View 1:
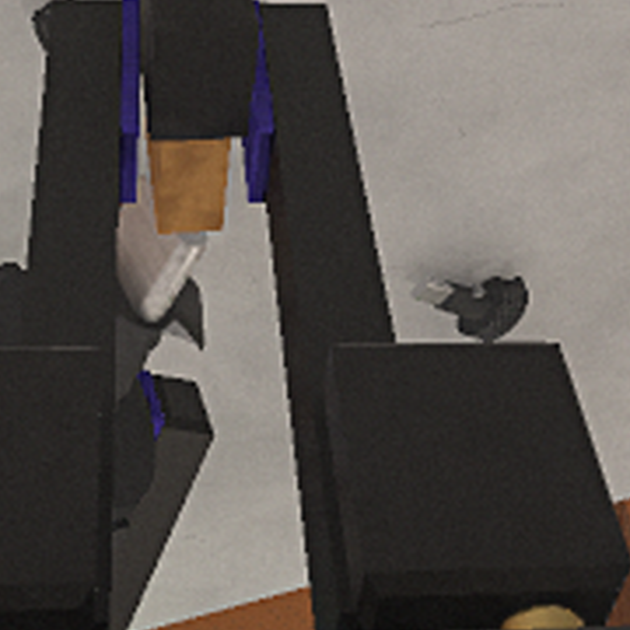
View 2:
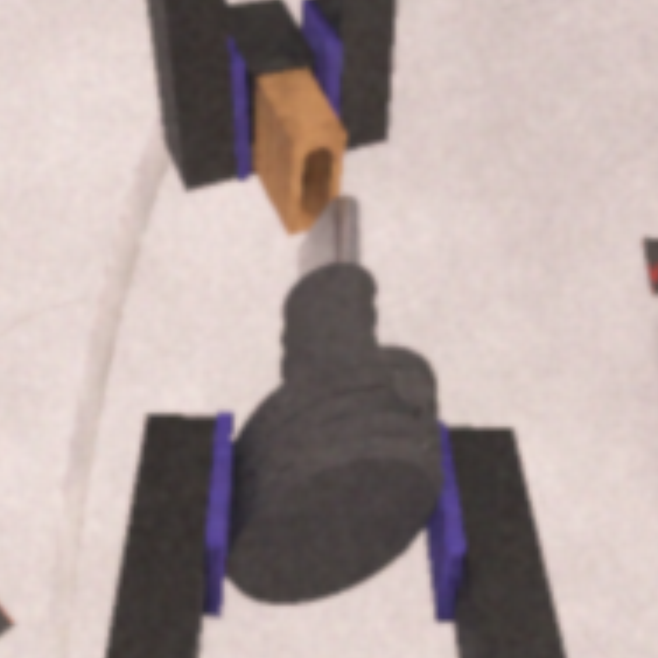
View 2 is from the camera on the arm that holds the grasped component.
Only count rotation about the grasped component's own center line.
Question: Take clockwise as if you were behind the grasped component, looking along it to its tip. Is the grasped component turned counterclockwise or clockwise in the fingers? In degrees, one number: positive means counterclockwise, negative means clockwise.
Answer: -23
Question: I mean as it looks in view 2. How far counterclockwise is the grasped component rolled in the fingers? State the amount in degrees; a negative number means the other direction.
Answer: -23
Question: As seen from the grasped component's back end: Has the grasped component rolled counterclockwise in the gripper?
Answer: no
